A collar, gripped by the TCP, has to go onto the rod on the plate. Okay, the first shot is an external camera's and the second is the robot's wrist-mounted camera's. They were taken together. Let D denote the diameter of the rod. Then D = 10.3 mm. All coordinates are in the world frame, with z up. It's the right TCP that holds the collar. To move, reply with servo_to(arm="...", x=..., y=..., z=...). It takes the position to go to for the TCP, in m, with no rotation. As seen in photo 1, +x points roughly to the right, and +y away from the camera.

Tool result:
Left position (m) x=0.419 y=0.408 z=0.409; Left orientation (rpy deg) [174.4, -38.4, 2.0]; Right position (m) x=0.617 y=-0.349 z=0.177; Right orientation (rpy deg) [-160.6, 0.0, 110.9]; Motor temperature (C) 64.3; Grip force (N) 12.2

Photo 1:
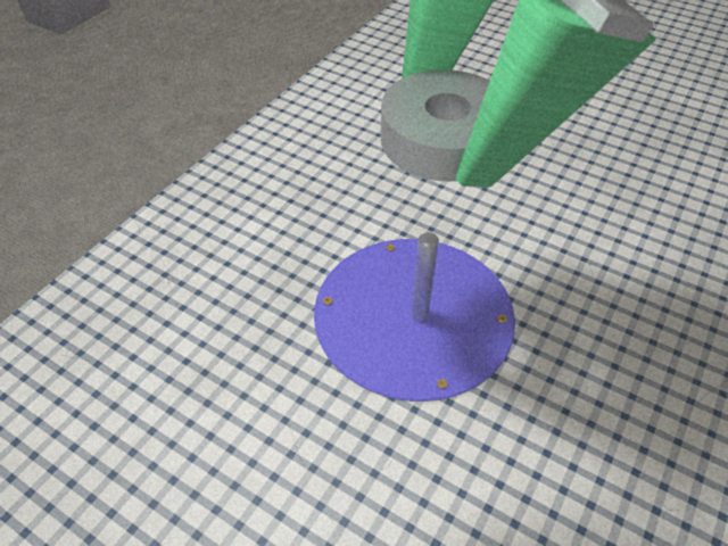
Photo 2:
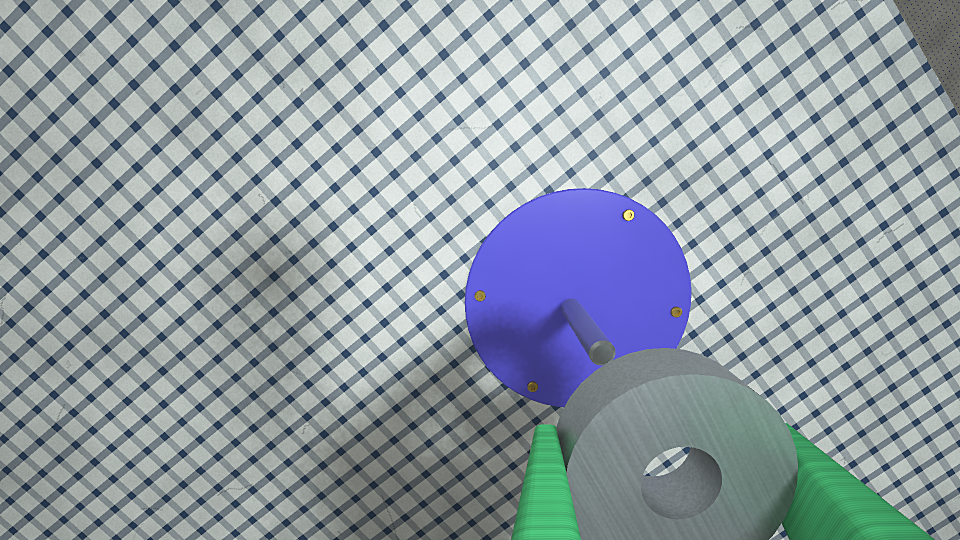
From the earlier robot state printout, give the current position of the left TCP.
x=0.419 y=0.408 z=0.409
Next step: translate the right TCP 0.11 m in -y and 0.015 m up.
servo_to(arm="right", x=0.617, y=-0.459, z=0.192)
